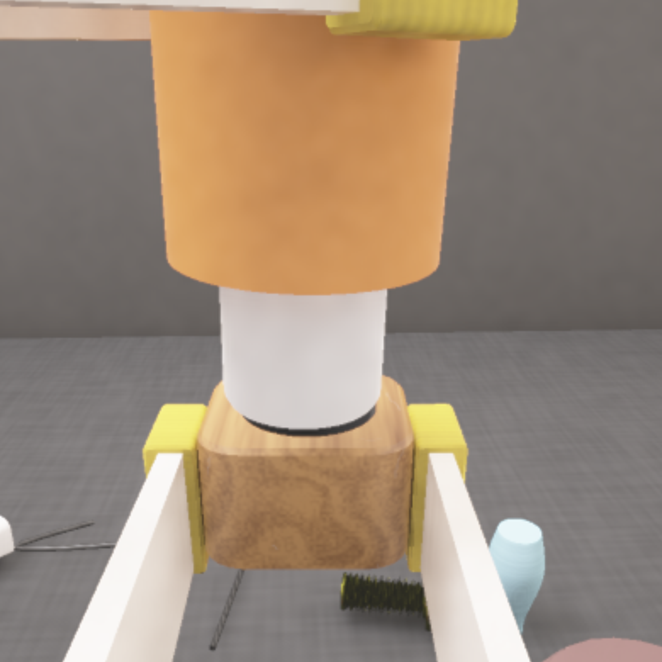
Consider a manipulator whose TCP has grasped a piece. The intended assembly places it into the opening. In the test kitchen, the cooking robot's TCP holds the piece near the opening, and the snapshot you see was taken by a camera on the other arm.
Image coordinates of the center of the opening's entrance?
(308,405)

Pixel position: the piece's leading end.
(302,392)

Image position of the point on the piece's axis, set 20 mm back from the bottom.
(304,251)

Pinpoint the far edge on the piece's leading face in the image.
(302,363)

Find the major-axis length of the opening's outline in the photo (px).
126 px

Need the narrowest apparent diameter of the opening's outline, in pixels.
53 px

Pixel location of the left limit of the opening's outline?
(245,406)

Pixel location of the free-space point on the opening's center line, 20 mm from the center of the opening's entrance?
(307,294)

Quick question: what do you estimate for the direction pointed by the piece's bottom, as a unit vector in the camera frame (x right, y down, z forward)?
[-0.03, 0.91, 0.42]

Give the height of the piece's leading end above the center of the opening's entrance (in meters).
0.0119 m

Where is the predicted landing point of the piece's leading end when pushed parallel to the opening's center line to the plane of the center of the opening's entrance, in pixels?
(303,467)

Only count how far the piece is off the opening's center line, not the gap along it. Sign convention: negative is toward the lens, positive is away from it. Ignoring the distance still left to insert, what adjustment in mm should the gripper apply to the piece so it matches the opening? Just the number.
21.3

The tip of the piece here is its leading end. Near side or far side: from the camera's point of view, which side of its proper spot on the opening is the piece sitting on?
Near side

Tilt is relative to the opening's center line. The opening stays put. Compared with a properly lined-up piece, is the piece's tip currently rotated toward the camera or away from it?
The tip is rotated 2° away from the camera.

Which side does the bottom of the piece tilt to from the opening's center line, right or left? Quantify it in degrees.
left, 1 degree

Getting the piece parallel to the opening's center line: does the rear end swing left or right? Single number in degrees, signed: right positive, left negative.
-1
